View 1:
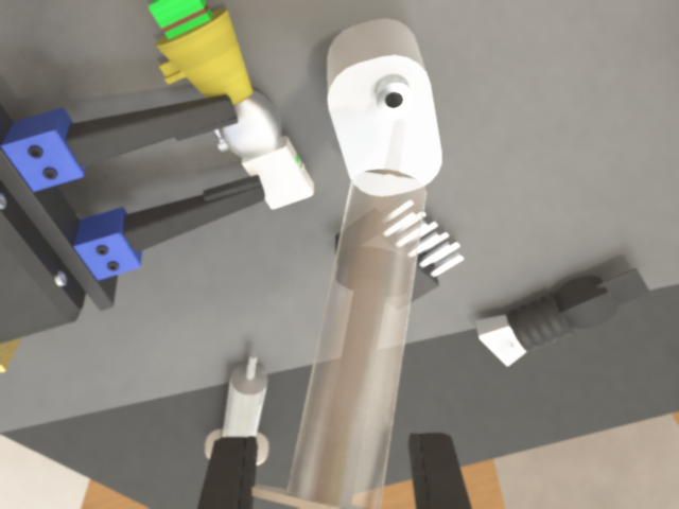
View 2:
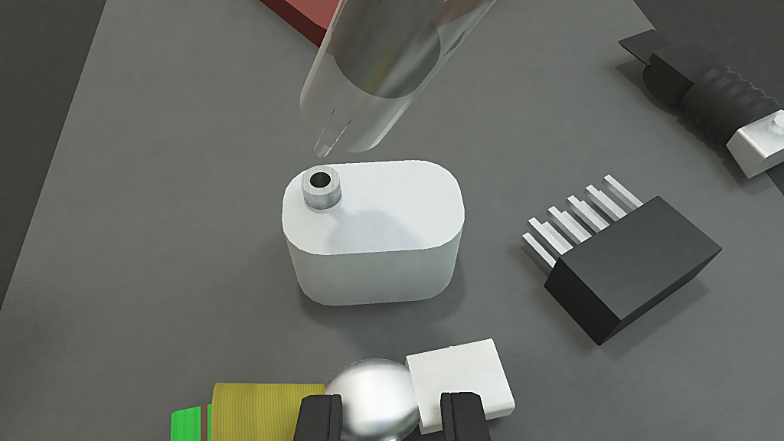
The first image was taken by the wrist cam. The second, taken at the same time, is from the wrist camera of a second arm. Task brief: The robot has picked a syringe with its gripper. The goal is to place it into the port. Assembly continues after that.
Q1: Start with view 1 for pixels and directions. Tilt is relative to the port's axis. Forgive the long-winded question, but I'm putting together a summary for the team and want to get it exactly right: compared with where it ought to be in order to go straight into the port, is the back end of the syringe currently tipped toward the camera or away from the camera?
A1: Away
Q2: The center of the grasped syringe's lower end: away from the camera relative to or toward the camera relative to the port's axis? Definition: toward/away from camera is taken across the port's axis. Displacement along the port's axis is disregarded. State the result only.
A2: Away
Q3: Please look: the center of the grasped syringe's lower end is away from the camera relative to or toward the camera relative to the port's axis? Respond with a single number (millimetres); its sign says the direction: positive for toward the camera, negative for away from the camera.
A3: -1.3
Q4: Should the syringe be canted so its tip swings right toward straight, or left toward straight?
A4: Left
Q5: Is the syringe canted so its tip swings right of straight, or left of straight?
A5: Right
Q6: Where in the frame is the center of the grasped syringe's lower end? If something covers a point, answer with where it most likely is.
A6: [400, 122]
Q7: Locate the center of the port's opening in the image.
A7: [394, 100]
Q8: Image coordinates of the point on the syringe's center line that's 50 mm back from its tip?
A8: [369, 295]
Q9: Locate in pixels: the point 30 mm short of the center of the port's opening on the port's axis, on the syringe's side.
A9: [406, 159]
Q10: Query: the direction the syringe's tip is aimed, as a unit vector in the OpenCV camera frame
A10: [0.19, -0.91, 0.37]
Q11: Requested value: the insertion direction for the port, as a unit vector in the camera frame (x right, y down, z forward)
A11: [-0.02, -0.68, 0.73]
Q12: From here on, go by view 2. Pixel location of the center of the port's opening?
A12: [320, 179]
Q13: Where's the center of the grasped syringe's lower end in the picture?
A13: [320, 150]
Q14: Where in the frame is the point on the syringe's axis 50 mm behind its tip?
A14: [399, 20]
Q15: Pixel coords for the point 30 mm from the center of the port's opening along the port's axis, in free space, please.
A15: [305, 88]
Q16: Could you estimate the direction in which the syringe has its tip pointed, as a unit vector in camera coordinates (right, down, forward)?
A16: [-0.38, 0.29, 0.88]
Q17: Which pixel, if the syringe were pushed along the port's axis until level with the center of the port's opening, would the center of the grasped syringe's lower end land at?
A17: [325, 178]
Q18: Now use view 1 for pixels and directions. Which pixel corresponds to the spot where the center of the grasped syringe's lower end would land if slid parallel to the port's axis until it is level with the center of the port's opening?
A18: [396, 104]
